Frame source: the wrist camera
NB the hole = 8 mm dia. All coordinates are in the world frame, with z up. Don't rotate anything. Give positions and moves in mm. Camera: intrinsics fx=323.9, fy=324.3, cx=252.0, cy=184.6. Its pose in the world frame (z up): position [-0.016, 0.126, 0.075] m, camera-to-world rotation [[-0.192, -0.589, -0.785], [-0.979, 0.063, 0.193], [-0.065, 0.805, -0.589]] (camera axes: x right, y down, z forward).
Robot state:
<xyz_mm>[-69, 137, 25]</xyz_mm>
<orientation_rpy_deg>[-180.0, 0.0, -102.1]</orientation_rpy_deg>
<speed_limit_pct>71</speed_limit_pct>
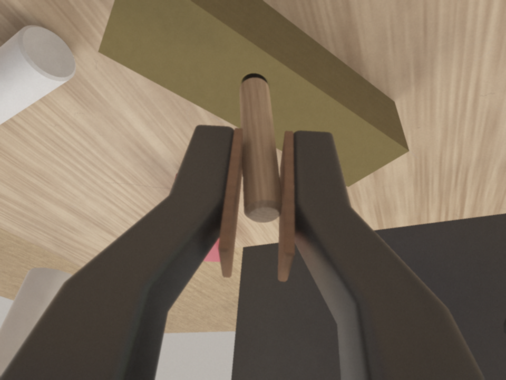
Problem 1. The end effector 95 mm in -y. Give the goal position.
[-69, 42, 25]
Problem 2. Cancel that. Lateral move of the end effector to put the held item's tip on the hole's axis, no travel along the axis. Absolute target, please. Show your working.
Now at [-69, 137, 25]
Move by [-7, 2, 0]
x: -69 - 7 = -76
y: 137 + 2 = 139
z: 25 + 0 = 25
So: [-76, 139, 25]
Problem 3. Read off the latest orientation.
[-180.0, 0.0, -102.1]
